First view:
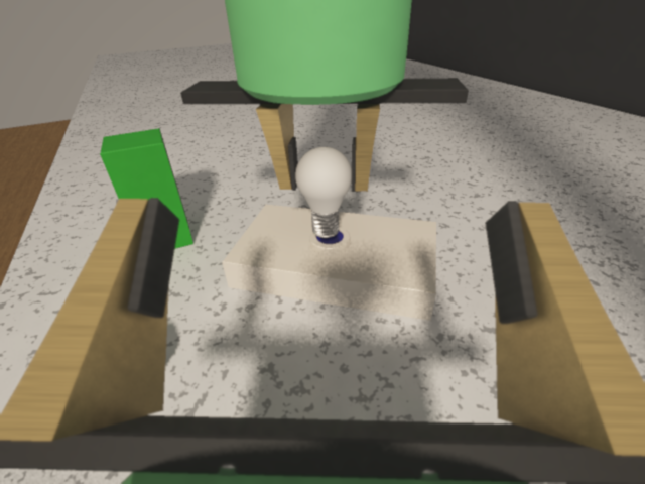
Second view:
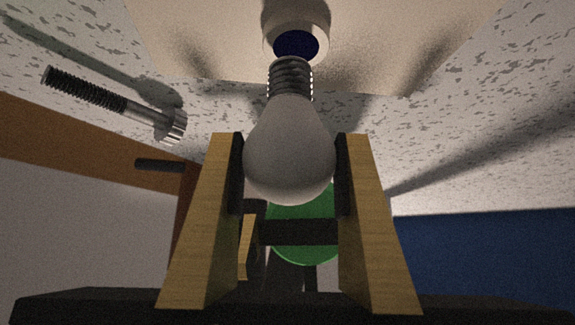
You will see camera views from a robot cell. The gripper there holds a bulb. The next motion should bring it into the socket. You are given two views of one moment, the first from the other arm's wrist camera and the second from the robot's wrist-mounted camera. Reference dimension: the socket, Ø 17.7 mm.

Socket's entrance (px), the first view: (329, 236)
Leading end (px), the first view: (325, 230)
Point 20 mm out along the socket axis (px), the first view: (329, 209)
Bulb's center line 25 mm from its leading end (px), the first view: (324, 194)
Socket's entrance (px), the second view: (295, 48)
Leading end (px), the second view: (290, 69)
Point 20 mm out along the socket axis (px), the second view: (295, 93)
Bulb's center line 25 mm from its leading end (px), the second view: (289, 128)
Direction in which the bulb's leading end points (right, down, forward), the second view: [0.02, -0.94, 0.33]
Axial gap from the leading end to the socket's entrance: 7.1 mm
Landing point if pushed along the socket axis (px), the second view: (290, 55)
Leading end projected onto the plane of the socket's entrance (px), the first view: (326, 239)

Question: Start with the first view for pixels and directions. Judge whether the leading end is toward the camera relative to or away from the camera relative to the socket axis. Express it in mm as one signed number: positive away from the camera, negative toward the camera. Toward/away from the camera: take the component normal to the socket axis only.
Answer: -3.2

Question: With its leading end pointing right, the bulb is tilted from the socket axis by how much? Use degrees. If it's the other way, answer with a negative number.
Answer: 0

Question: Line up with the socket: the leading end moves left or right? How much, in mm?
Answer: Right, 2.5 mm

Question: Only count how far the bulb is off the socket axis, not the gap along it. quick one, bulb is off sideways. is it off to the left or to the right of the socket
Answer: to the left

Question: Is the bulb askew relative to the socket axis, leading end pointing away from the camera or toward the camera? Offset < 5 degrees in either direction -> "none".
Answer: none

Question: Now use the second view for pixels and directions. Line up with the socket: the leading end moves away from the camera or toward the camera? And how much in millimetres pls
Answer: Toward, 3.5 mm

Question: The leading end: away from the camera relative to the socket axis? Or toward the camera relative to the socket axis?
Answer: Away
